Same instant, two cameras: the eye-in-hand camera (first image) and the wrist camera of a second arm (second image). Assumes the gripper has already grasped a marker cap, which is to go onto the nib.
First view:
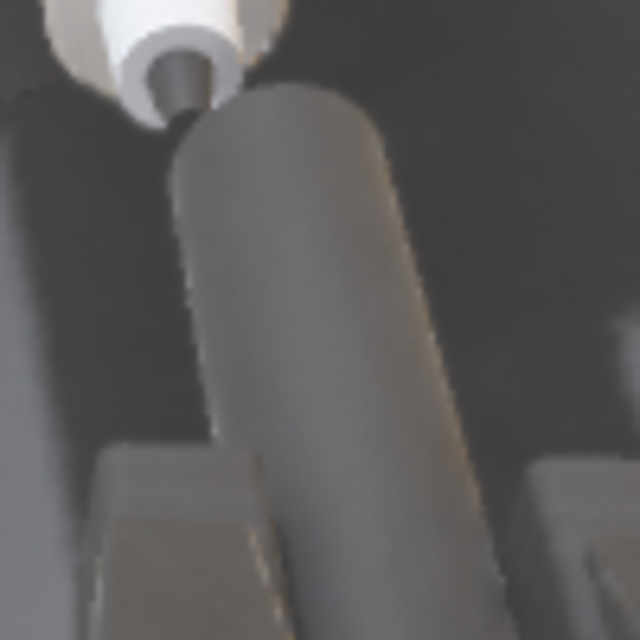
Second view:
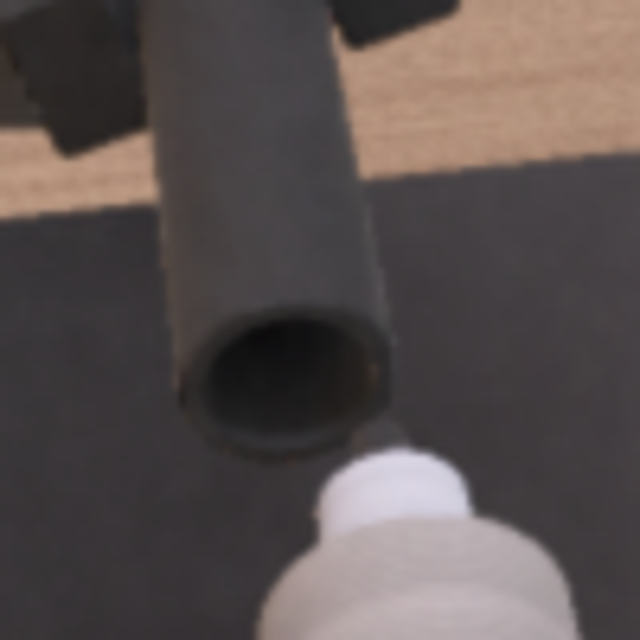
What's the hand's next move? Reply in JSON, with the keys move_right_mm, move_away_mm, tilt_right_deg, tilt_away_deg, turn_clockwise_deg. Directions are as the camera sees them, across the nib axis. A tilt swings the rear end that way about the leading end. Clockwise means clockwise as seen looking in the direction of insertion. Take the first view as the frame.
{"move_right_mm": -4.1, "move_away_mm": -0.4, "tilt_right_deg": 0, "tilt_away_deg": 0, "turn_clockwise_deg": 0}
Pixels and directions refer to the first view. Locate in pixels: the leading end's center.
(275, 170)
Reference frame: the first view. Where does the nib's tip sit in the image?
(188, 127)
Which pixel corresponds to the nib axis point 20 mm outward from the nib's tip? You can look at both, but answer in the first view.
(227, 340)
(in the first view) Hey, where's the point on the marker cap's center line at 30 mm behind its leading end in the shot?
(355, 527)
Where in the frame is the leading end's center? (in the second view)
(287, 385)
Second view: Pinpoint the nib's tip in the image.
(379, 437)
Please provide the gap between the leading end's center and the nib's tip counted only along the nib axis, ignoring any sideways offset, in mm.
5 mm
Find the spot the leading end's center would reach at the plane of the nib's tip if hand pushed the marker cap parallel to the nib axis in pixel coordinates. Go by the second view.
(297, 451)
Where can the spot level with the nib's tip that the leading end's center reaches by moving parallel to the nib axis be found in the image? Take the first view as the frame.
(263, 117)
